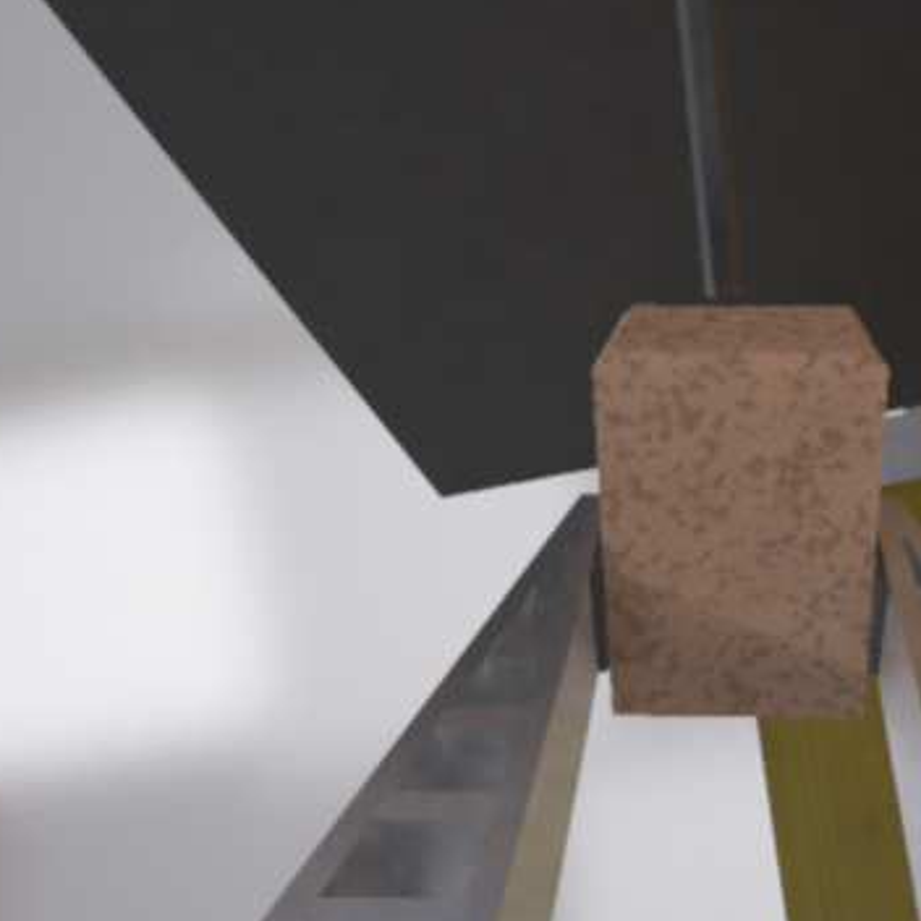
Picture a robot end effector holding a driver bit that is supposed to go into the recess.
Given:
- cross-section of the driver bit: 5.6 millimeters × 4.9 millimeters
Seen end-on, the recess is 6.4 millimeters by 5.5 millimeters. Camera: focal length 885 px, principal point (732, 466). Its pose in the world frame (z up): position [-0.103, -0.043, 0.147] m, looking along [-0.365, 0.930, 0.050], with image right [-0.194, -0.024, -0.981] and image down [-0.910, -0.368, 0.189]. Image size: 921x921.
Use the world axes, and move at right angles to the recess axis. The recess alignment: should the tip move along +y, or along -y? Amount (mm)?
6.7 mm -y
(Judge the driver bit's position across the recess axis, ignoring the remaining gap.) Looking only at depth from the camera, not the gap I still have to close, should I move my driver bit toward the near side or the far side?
Toward the near side.
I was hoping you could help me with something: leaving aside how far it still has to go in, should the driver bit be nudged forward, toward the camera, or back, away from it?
forward
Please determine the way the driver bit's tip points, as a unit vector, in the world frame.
[-0.99, -0.02, 0.11]
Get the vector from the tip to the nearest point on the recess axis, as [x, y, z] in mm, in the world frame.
[0.1, -6.7, 0.5]
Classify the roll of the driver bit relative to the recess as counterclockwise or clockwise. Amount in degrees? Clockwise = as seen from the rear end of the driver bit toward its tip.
Can't tell exactly from this view: somewhere between 21° clockwise and 12° counterclockwise. A closer look or another angle would help.
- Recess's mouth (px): (721, 318)
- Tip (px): (724, 293)
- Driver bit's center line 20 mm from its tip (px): (711, 153)
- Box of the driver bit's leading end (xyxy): [706, 290, 741, 297]
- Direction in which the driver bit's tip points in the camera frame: [0.09, 0.93, 0.35]
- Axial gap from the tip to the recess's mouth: 2.3 mm
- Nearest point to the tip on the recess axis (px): (721, 302)
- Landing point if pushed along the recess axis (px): (724, 308)
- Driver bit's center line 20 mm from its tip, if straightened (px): (724, 152)
